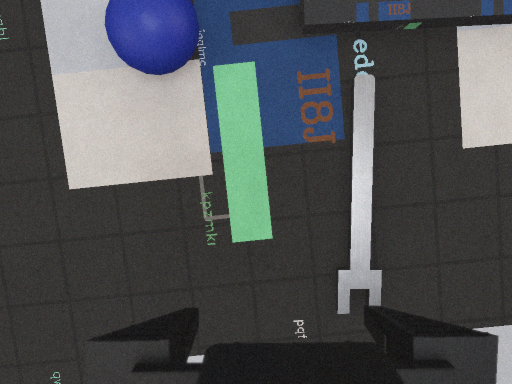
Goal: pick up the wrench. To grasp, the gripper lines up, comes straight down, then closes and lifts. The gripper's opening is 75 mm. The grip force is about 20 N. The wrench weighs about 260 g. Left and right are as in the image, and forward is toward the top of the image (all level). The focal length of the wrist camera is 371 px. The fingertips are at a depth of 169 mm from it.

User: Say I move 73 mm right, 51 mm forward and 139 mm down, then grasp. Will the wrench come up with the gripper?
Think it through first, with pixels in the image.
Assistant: Open fingertips: [313, 182] and [406, 181]
Their height above the table: 4 mm
Way in: clear.
The fingers overlap it by 6 mm from their tips.
Width at the pads: 15 mm
Once gripped, the pads press on it head-on.
Weight: about 260 g
Center of mass: [359, 208], 21 mm horizontally from the middle of where it's gripped
The pads can hold that.
Answer: Yes

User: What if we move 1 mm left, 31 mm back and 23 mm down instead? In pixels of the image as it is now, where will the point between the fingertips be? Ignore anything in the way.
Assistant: [275, 354]

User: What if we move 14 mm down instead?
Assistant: [279, 303]

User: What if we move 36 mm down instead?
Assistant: [277, 287]

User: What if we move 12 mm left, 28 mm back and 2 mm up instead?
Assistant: [256, 377]

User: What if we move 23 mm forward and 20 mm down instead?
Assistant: [279, 254]

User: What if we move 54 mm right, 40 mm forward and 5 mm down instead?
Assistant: [399, 227]

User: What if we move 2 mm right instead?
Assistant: [285, 315]
